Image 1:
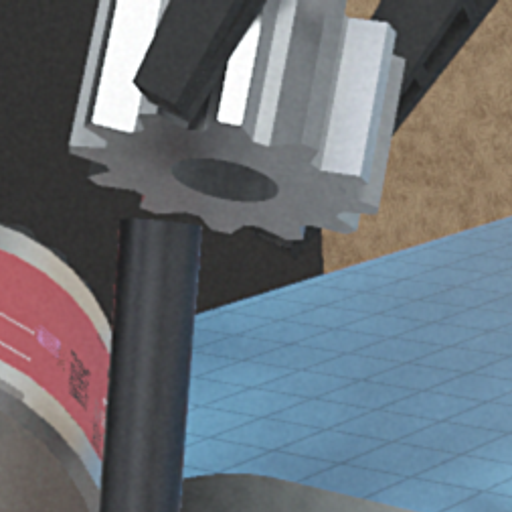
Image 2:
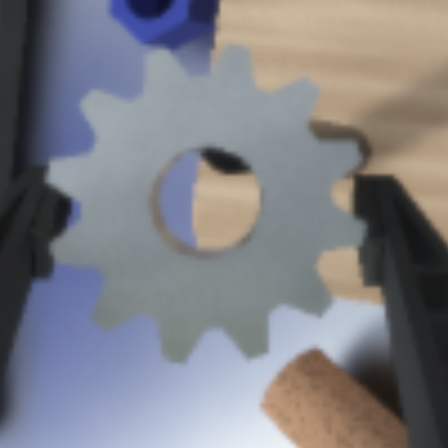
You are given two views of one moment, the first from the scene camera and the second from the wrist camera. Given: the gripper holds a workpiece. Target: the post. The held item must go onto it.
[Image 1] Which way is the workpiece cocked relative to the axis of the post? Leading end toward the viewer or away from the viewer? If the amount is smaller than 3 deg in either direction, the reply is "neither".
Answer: Toward
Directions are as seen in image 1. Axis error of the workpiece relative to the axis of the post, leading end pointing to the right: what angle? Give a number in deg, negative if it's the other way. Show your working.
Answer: Leading end at (225, 180)
10 mm back along its center line: (242, 92)
If it were straight, that would be at (232, 83)
The difference has a component of 10.9 px to the right
At about 9.61 px/mm, that's 10.9 / 9.61 = 1.1 mm
Its rear end leans asin(1.1 / 10) = 6° that way, so its leading end points to the left
=> -6
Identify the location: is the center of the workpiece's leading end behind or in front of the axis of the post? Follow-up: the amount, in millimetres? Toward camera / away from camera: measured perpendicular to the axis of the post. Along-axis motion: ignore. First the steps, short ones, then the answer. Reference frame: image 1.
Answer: Image 1: leading end at (225, 180), post at (160, 223)
Image 2: leading end at (210, 199), post at (231, 137)
Let g be the gap along the axis, d the offset away from image 1's camera, and s the offset to the right in image 1
s ≈ 6.3 mm
In image 1 it looks 5.0 mm out along the axis: 1.0 g - 0.06 d = 5.0
In image 2 it looks 1.5 mm out along the axis: 0.29 g - 0.85 d - 0.44 s = 1.5
Solving: g = 4.8 mm, d = -3.4 mm
=> 3.4 mm in front
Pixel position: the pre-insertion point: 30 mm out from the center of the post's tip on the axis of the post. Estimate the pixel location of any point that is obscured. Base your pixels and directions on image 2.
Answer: (140, 126)
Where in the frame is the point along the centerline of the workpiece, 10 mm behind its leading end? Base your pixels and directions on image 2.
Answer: (208, 201)
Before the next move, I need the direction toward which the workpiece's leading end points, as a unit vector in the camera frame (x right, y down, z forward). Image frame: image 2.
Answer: [-0.02, 0.06, 1.00]
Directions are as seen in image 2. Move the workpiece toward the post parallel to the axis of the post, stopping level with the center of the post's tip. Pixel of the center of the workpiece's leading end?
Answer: (222, 198)
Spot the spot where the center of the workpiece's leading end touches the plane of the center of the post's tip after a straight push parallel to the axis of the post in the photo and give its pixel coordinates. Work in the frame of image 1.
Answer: (221, 226)
